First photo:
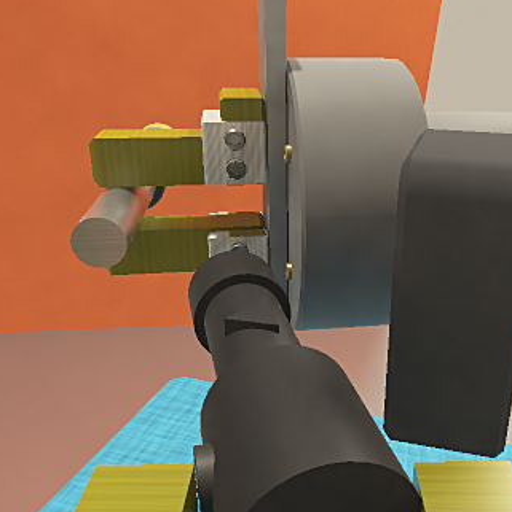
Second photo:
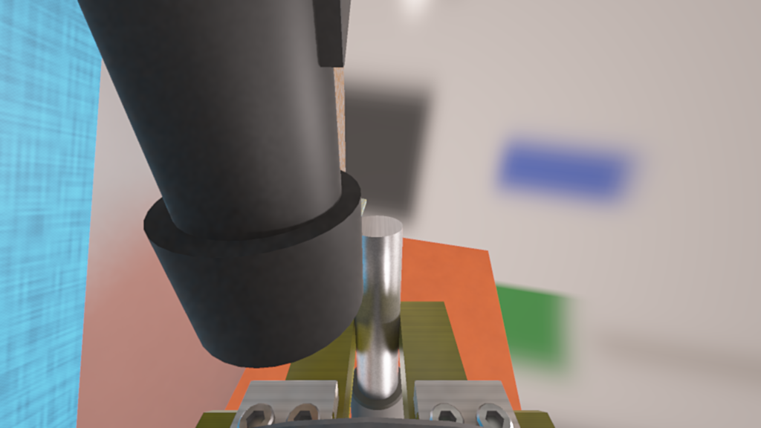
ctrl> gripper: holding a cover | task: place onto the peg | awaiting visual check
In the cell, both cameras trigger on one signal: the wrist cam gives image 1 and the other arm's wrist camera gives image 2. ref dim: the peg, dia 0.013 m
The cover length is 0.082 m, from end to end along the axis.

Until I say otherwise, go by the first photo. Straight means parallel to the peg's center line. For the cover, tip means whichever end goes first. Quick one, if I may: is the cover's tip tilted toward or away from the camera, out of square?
Away
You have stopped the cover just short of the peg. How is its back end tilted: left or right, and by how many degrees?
Right, 8°
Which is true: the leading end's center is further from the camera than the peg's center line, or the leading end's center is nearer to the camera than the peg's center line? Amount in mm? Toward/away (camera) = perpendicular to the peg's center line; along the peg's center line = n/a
Further, 2 mm
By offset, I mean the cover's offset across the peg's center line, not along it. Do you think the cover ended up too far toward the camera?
No
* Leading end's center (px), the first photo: (233, 291)
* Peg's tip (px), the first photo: (98, 243)
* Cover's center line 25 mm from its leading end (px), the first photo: (250, 338)
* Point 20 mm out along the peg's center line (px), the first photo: (78, 276)
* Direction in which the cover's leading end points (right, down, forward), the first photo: [-0.28, -0.35, 0.89]
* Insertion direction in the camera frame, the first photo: [-0.13, -0.38, 0.92]
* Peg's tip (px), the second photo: (376, 225)
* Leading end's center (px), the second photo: (285, 293)
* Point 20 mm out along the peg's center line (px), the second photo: (376, 143)
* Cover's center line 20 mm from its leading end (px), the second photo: (255, 156)
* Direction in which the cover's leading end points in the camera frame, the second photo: [-0.01, 0.86, 0.51]
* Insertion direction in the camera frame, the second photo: [0.00, 0.93, 0.37]
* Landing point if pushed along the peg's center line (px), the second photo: (288, 313)
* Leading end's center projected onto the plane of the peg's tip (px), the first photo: (233, 285)
